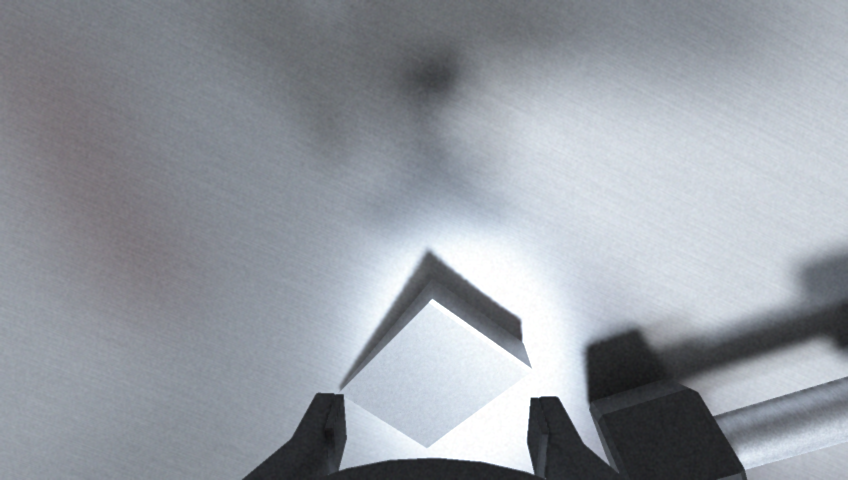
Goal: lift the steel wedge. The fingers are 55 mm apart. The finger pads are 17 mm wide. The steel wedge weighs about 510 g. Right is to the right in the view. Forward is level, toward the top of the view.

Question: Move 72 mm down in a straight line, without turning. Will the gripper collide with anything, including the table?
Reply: No
